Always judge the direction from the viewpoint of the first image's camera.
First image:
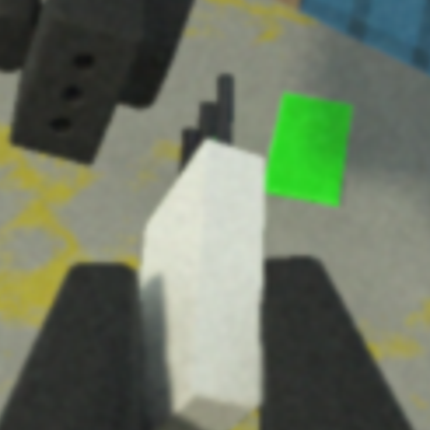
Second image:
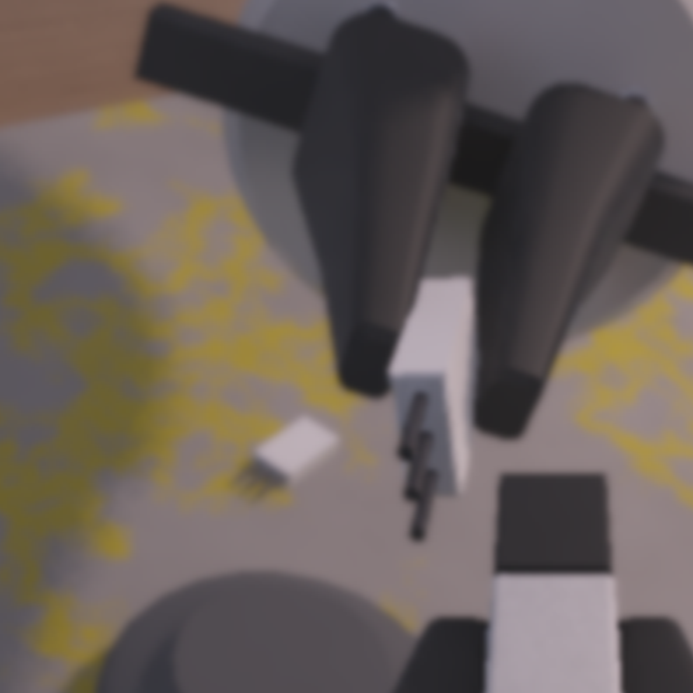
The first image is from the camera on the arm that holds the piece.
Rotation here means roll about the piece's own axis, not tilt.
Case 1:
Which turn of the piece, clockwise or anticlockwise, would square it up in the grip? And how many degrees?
25° anticlockwise
